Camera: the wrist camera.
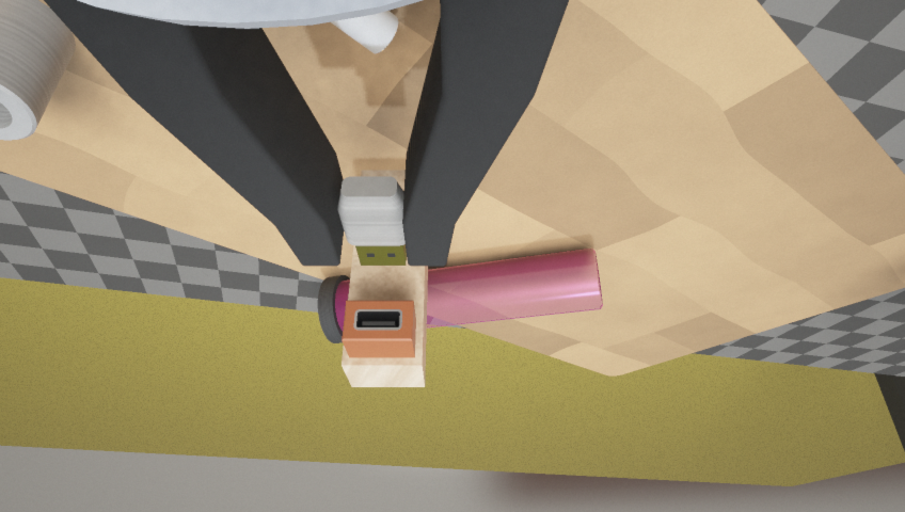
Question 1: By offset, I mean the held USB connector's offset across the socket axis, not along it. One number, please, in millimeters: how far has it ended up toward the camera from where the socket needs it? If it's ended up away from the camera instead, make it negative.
-5.1 mm

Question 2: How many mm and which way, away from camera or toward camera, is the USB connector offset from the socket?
5.1 mm away from the camera.

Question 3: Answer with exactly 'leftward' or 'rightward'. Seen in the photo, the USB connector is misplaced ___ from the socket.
rightward
